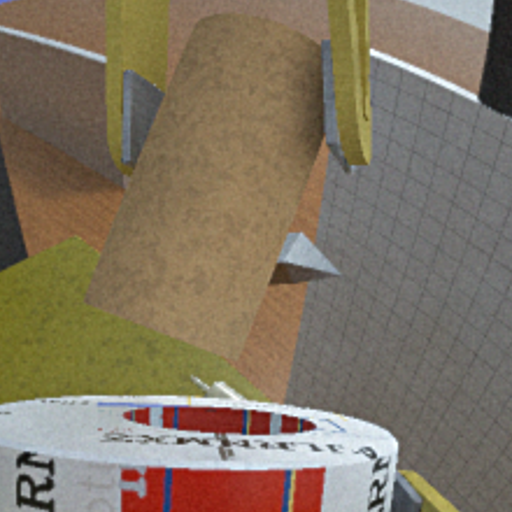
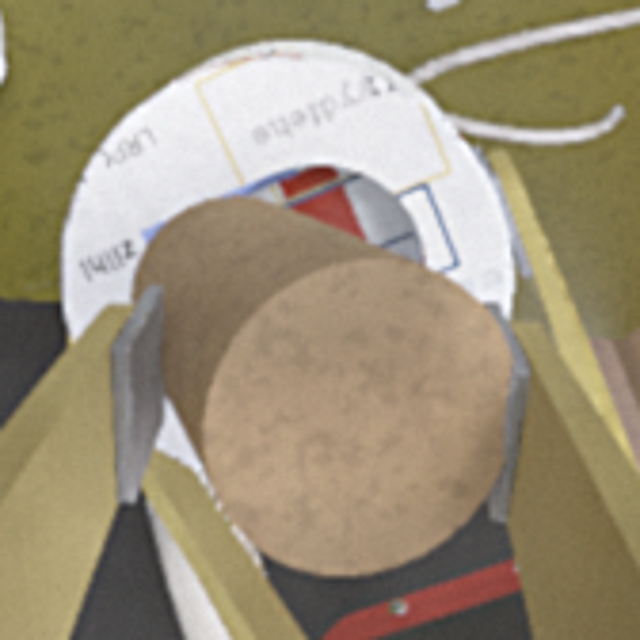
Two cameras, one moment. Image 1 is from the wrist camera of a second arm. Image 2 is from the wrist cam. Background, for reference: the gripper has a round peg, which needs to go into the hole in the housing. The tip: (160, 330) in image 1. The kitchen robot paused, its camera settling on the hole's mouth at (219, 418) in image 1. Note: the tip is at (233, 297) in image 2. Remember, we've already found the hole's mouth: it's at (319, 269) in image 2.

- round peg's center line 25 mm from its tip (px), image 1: (209, 205)
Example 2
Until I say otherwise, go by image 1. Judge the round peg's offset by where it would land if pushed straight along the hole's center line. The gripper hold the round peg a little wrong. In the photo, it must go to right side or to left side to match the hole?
Right side
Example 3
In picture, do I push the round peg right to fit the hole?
Yes
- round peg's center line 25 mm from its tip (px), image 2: (276, 338)
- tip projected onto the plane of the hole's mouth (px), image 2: (242, 267)
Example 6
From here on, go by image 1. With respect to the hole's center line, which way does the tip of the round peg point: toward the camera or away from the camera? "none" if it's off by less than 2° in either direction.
none
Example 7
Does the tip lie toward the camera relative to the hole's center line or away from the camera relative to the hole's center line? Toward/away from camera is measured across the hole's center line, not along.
away
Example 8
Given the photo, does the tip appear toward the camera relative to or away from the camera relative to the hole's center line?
away
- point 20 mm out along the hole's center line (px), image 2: (316, 312)
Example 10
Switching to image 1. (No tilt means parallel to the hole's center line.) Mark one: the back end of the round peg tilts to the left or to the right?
right
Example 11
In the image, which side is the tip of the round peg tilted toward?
Left
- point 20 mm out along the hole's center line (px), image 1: (224, 304)
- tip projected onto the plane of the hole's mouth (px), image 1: (158, 411)
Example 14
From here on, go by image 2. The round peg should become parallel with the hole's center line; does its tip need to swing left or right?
right
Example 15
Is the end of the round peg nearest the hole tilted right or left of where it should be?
left
